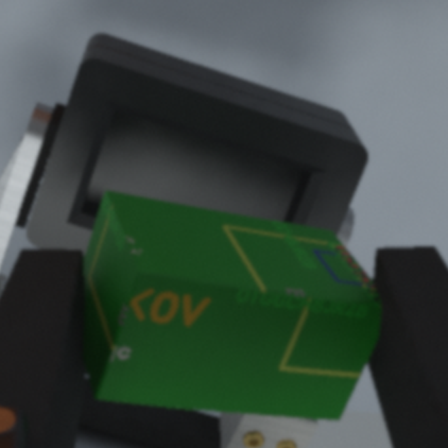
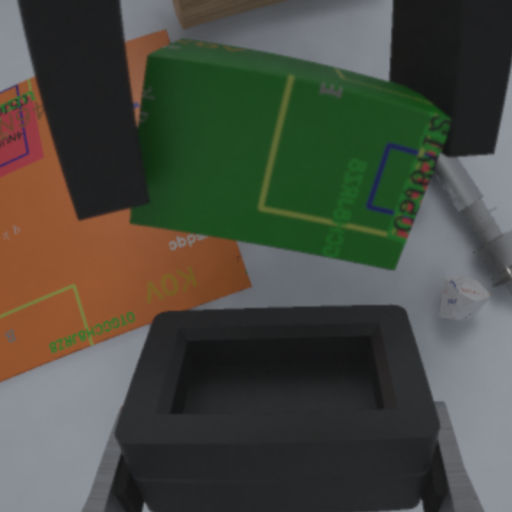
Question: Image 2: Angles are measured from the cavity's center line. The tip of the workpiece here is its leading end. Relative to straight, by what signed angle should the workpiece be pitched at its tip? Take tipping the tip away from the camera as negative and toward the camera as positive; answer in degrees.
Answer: +2.1°
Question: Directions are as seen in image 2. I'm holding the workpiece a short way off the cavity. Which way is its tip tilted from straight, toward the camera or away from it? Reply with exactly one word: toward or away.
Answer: away
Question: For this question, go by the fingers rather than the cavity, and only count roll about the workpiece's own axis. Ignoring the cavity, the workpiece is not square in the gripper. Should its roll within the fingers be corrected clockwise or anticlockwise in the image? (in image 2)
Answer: Anticlockwise
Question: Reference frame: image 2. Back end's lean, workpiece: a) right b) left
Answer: a
